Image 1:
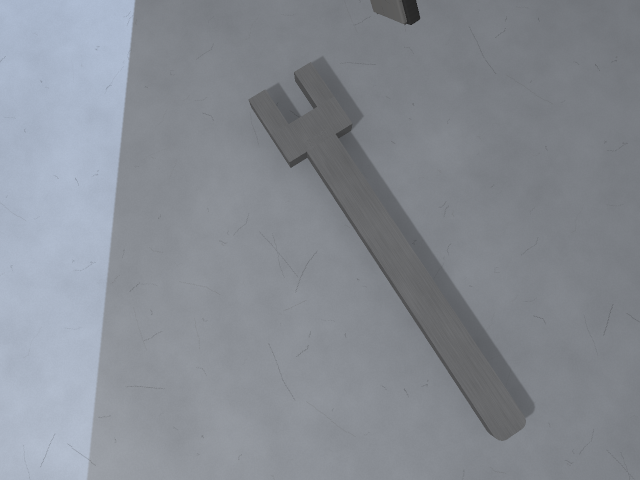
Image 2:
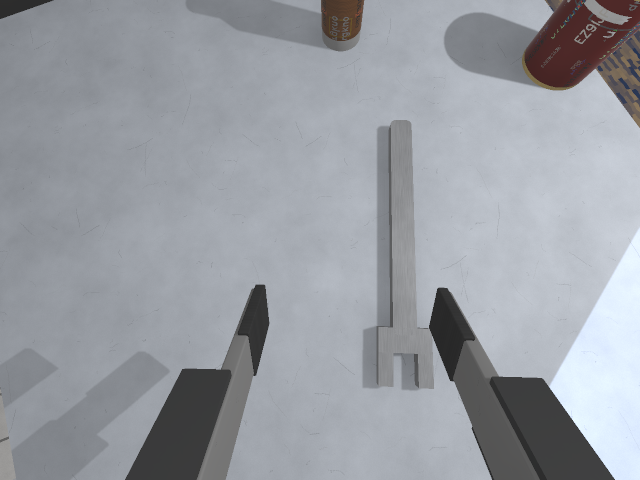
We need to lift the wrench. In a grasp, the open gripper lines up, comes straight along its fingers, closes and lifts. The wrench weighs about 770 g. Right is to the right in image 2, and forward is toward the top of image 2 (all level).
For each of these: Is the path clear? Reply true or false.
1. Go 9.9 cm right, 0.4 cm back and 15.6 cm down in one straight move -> false
